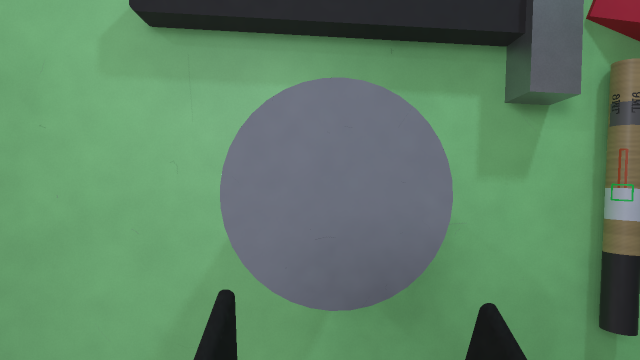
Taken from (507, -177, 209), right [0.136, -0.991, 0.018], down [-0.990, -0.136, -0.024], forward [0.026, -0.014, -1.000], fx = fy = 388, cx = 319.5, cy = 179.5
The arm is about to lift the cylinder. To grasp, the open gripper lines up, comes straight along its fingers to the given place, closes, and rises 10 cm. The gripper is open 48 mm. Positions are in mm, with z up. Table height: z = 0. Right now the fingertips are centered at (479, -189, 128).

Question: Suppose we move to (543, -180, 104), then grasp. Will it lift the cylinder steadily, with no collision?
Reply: No.

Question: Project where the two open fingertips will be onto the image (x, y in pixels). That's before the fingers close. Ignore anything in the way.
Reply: (253, 55) and (429, 66)
